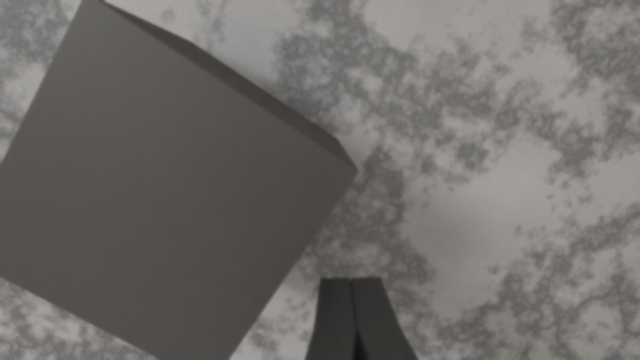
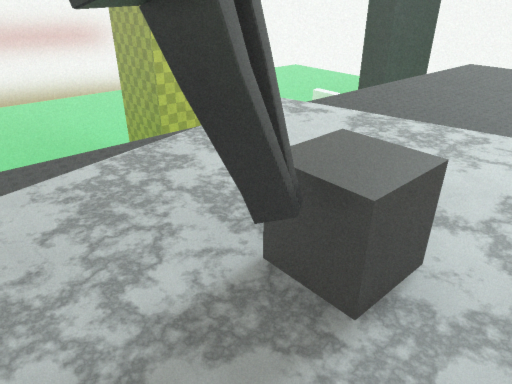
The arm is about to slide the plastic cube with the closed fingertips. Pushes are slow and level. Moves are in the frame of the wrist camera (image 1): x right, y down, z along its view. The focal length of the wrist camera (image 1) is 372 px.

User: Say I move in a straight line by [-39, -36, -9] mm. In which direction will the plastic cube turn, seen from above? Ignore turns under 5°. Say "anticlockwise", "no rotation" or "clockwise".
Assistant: anticlockwise

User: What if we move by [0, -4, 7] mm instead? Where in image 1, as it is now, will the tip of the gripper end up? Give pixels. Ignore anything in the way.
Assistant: [346, 282]

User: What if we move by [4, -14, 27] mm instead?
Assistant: [355, 237]

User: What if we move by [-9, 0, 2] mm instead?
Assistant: [315, 300]
